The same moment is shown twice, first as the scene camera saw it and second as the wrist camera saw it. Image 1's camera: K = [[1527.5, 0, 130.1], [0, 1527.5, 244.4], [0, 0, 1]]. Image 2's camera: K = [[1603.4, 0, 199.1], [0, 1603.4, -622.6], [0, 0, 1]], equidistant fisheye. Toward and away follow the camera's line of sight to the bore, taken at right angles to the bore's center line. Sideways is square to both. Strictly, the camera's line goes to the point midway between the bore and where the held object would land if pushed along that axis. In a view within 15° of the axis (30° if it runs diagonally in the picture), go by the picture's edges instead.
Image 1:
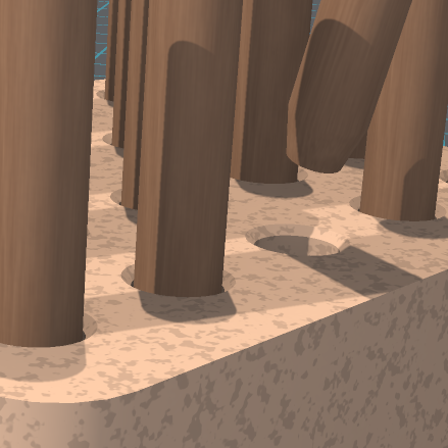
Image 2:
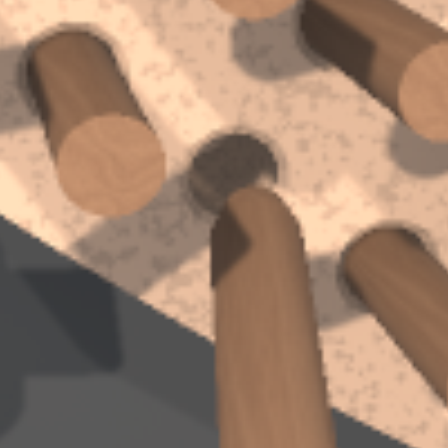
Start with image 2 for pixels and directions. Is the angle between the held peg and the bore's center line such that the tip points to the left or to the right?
right

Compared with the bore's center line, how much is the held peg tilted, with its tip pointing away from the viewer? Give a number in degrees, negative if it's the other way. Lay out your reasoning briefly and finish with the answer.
Tip at (253, 212)
30 mm back along its center line: (268, 351)
If it were straight, that would be at (312, 297)
The difference has a component of 25.5 px away from the viewer
At about 8.66 px/mm, that's 25.5 / 8.66 = 2.9 mm
Its rear end leans asin(2.9 / 30) = 6° that way, so its tip points toward the viewer
Answer: -6

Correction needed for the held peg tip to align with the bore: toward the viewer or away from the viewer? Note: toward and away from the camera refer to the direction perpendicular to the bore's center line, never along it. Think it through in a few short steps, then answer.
Image 2: tip at (253, 212), bore at (235, 178)
Image 1: tip at (313, 160), bore at (297, 239)
Let g be the gap along the axis, d the offset away from image 2's camera, and s the offset to the right in image 2
s ≈ -0.5 mm
In image 2 it looks 4.7 mm out along the axis: 0.34 g + 0.94 d = 4.7
In image 1 it looks 10.5 mm out along the axis: 0.96 g + 0.16 d + 0.25 s = 10.5
Solving: g = 10.9 mm, d = 1.1 mm
Answer: toward
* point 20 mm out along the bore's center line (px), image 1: (310, 91)
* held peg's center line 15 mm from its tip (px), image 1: (348, 54)
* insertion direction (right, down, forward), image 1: [-0.05, 0.95, 0.30]
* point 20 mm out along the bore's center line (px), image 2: (268, 225)
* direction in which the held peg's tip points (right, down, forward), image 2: [-0.02, 0.00, 1.00]
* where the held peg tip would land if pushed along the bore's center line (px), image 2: (236, 187)
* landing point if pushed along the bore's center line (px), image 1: (306, 239)

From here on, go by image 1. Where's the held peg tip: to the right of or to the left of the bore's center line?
right

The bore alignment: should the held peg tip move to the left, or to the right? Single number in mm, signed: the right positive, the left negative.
-1.2
